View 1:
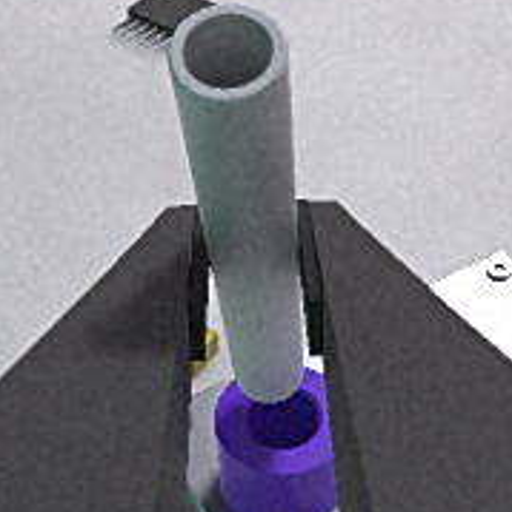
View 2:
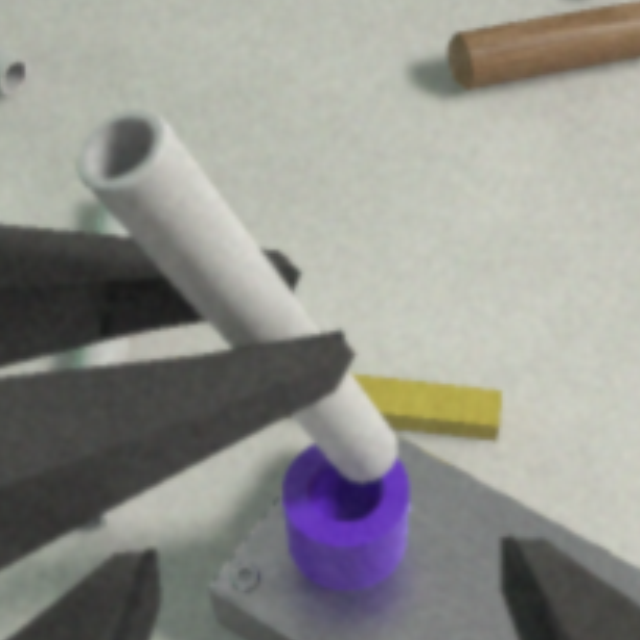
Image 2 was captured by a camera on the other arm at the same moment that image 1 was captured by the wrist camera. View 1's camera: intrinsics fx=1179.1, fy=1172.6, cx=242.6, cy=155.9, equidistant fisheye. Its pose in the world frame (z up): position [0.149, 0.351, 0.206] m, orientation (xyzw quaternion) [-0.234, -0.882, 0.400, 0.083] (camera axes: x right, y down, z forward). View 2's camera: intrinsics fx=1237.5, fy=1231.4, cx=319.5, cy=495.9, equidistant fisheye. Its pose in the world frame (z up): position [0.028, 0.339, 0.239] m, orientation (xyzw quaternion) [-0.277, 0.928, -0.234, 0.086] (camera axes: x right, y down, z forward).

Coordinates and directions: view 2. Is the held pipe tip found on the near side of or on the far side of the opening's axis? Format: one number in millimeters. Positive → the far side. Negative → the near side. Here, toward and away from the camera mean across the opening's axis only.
+4.4
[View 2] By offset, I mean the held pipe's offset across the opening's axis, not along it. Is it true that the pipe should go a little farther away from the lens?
No
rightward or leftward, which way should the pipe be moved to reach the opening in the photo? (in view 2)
leftward
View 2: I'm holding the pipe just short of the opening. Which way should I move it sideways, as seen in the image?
Left.
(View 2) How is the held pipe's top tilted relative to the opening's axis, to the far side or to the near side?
near side
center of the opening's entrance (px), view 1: [282, 417]
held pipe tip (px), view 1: [268, 369]
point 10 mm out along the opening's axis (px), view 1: [281, 382]
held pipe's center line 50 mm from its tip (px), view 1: [253, 250]
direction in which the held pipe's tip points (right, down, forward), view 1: [0.06, 0.49, 0.87]
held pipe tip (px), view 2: [365, 451]
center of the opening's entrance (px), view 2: [345, 489]
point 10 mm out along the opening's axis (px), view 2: [345, 462]
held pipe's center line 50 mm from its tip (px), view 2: [266, 327]
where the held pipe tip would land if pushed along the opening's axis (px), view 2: [365, 469]
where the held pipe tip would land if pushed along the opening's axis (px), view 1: [269, 392]
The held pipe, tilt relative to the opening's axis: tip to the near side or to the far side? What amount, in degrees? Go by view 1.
far side, 19 degrees
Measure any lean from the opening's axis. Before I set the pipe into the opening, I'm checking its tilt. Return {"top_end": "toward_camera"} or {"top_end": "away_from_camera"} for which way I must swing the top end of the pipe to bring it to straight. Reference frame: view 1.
{"top_end": "away_from_camera"}
